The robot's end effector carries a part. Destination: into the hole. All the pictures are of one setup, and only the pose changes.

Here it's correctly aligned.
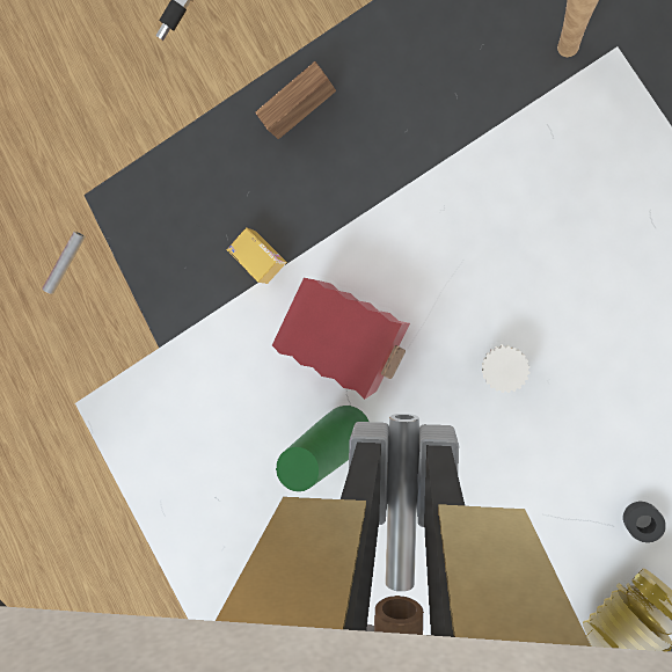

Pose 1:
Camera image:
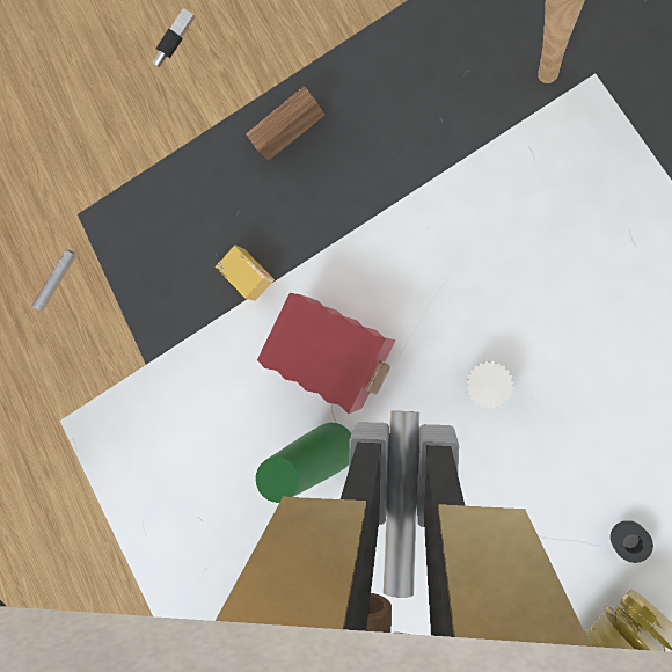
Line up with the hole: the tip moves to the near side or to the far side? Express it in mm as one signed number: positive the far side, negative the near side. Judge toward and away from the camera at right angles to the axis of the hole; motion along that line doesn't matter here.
6
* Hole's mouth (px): (366, 604)
